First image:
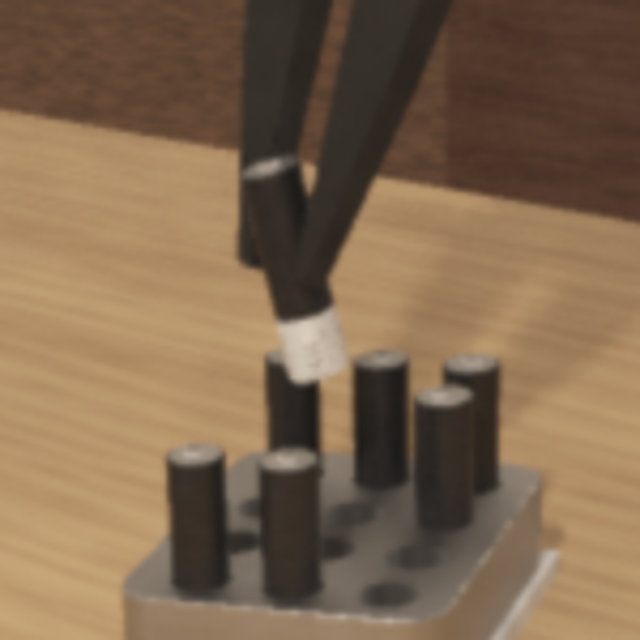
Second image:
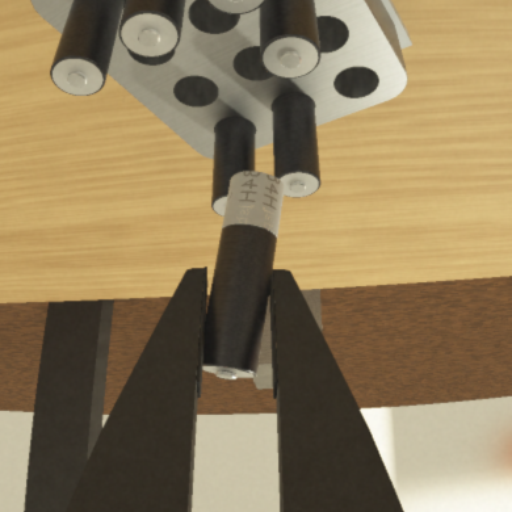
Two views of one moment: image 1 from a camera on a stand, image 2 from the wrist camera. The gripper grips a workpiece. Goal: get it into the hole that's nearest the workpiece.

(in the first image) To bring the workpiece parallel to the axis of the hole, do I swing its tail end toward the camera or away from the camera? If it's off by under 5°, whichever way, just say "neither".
neither
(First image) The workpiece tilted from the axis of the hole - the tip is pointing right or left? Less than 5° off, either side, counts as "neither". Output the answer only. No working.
Right
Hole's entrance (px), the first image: [323, 549]
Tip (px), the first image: [319, 370]
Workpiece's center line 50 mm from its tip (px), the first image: [269, 166]
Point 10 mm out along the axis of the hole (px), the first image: [322, 511]
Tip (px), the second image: [257, 183]
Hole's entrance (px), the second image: [257, 63]
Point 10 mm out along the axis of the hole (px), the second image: [257, 86]
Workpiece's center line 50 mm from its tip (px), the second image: [226, 372]
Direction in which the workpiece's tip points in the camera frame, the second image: [0.15, -0.93, 0.35]
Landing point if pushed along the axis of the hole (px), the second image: [257, 63]
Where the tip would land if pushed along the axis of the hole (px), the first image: [323, 549]
